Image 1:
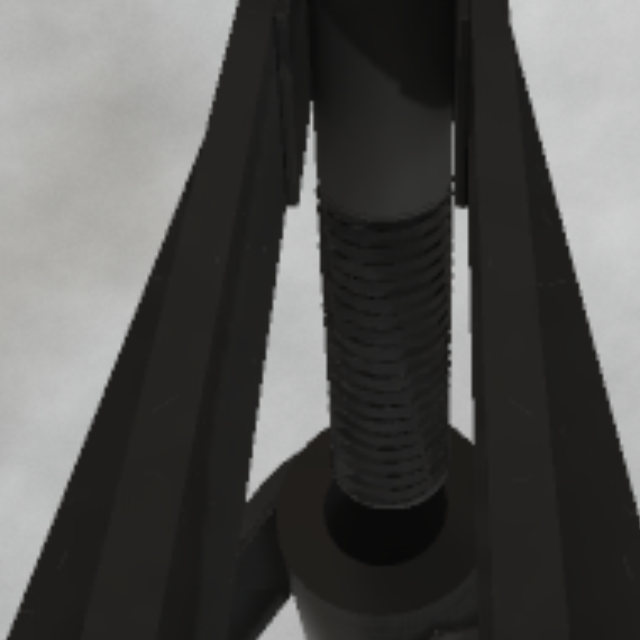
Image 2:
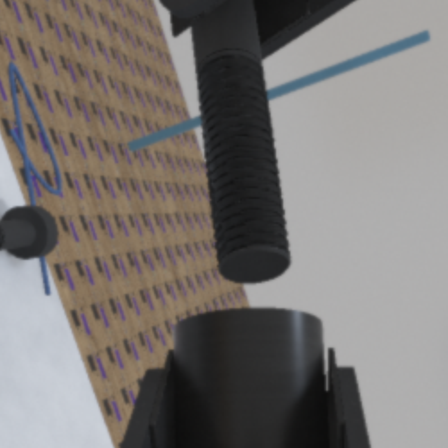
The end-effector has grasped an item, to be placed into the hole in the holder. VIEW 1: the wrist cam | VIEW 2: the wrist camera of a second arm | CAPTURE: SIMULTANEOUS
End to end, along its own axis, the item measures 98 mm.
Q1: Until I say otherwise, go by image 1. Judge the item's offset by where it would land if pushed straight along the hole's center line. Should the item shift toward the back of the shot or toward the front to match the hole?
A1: Toward the back
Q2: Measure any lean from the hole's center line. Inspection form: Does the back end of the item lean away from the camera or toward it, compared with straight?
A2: The back end leans 8° away from the camera.
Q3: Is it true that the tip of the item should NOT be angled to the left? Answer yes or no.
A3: yes
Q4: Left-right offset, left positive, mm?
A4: -1.6 mm
